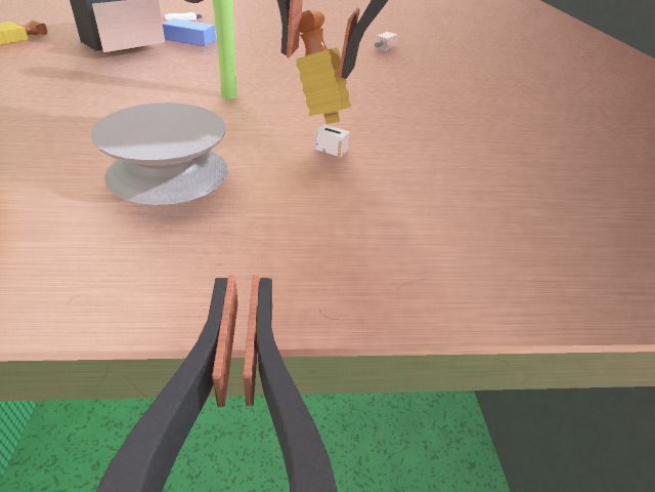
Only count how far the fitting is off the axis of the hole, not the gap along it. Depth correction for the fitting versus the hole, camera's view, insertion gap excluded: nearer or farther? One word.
nearer
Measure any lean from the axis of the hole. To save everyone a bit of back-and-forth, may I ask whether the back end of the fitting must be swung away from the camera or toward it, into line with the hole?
Toward
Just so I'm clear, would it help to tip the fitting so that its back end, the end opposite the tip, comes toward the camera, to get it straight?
Yes
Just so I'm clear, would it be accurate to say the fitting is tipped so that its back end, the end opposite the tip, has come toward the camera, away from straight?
No
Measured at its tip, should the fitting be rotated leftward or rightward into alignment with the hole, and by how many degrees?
Leftward, 19°
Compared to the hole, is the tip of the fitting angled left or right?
Right.
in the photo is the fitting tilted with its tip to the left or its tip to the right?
right
